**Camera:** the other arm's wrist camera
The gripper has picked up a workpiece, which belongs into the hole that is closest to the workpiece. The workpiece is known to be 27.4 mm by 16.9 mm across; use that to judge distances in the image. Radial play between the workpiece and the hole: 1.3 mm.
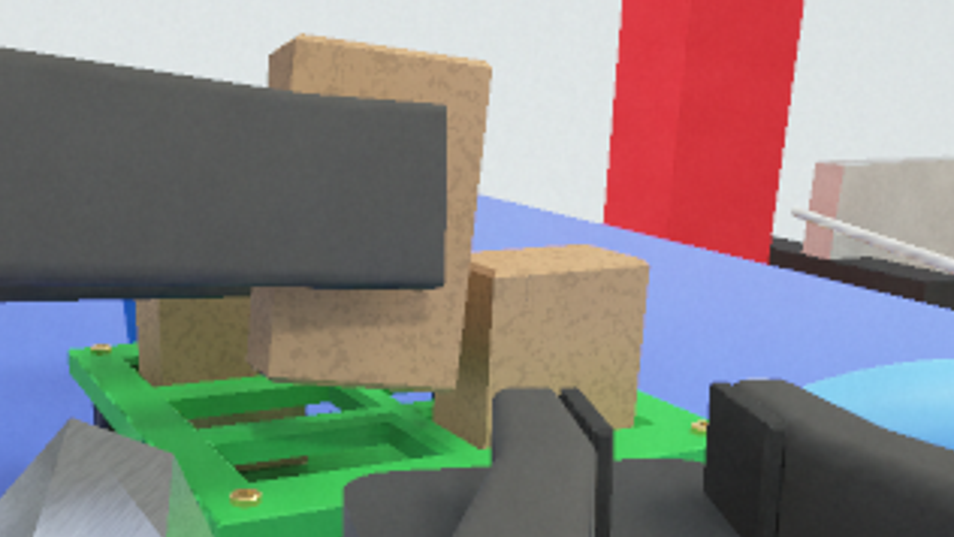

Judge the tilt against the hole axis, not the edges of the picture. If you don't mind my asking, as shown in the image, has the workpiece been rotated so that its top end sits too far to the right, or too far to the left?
Its top end sits 5° too far to the right.
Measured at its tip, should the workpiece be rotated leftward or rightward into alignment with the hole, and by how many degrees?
Rightward, 5°
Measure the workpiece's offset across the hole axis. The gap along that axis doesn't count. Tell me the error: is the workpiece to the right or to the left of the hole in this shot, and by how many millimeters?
To the right, 3 millimeters
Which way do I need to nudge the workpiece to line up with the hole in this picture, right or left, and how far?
Left, 3 mm
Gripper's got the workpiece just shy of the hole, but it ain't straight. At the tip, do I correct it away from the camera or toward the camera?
Away
